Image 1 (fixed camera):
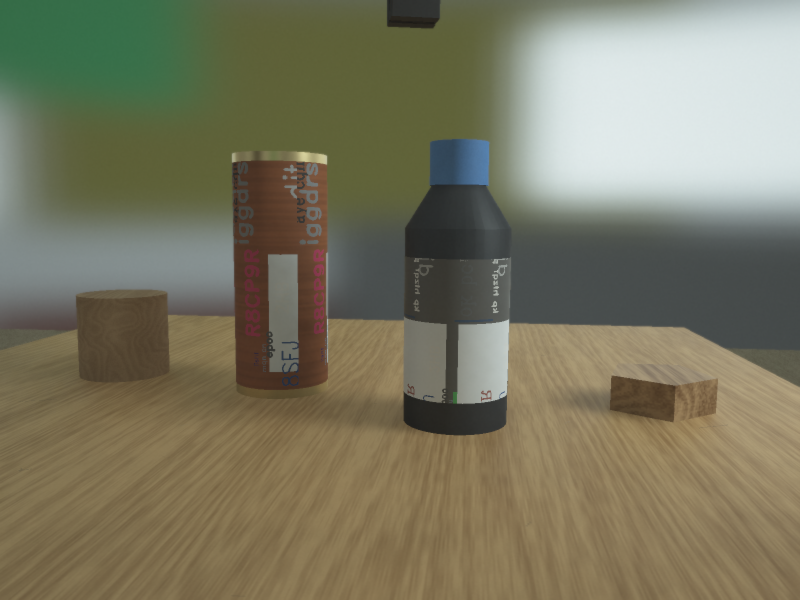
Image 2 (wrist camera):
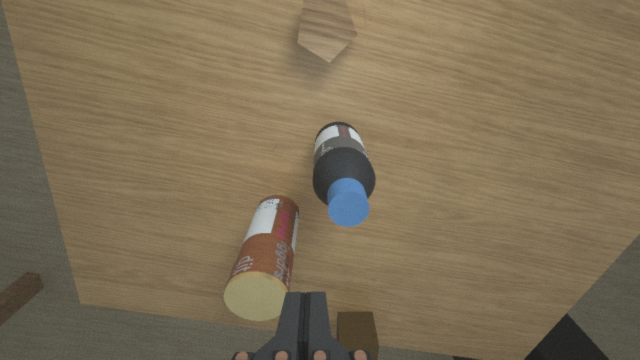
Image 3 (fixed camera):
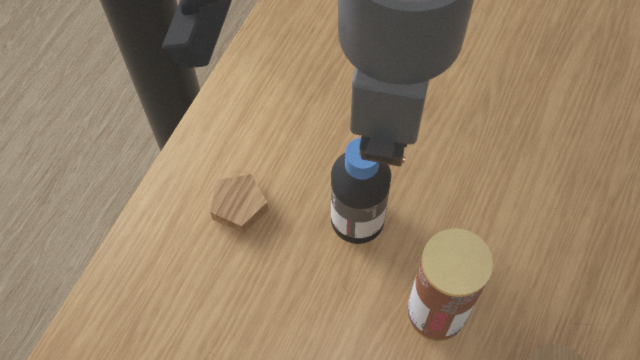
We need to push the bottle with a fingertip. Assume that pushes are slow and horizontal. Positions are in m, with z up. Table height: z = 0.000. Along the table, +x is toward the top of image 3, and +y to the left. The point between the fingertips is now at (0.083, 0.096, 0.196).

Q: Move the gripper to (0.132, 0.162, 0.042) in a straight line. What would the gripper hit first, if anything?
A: The bottle
